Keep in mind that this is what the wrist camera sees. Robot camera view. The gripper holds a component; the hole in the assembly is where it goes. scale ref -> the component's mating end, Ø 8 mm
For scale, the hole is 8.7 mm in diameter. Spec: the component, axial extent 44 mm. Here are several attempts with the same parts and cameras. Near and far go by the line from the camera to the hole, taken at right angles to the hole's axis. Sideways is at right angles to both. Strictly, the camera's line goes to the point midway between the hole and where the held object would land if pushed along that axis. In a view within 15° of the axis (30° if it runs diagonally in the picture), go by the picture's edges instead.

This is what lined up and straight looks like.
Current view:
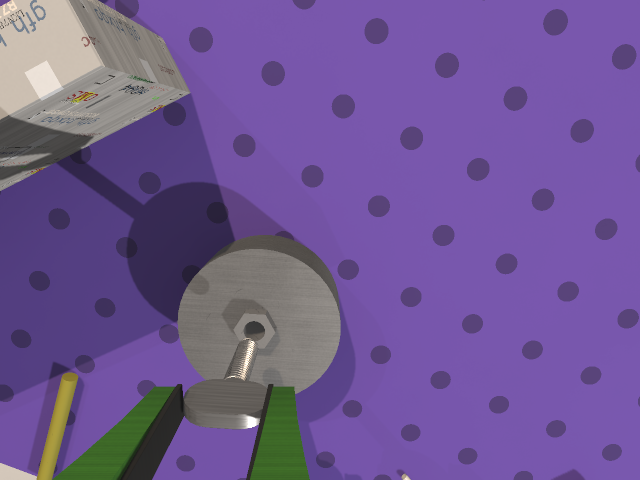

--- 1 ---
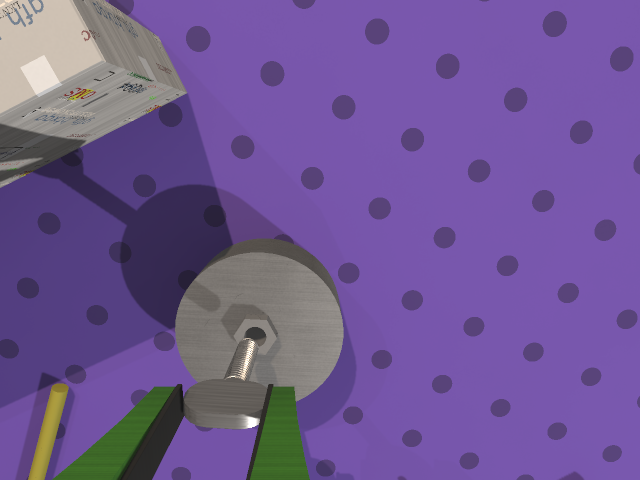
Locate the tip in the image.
(248, 347)

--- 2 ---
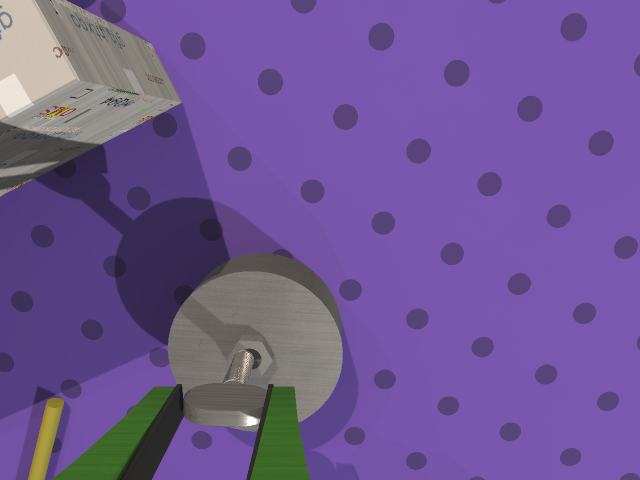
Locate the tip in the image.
(243, 359)

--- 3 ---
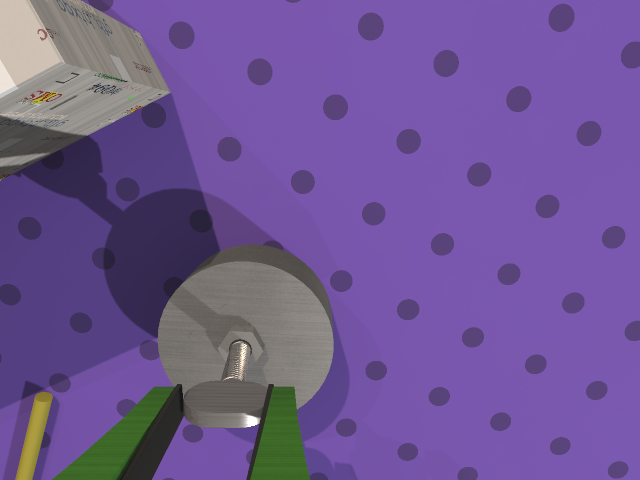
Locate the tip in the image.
(240, 350)

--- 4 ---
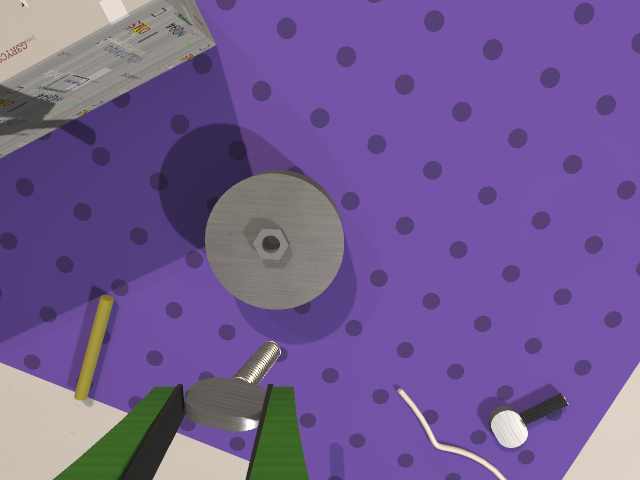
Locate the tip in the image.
(271, 350)

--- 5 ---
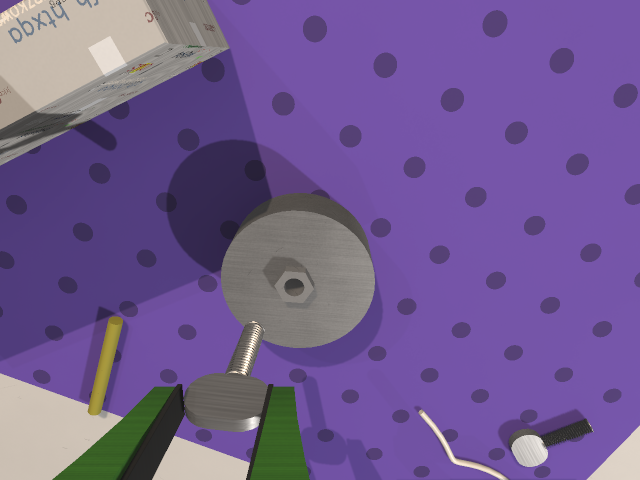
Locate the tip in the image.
(254, 329)

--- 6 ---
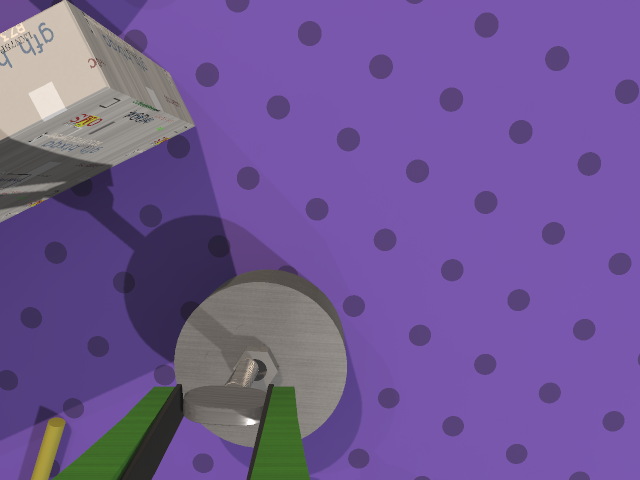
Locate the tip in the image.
(248, 368)

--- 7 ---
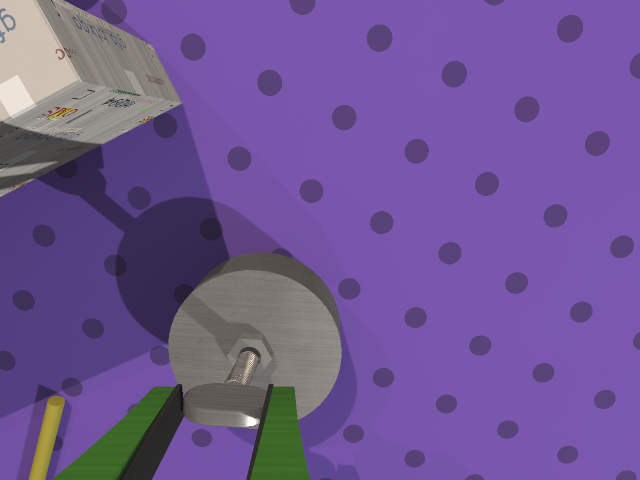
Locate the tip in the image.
(248, 361)
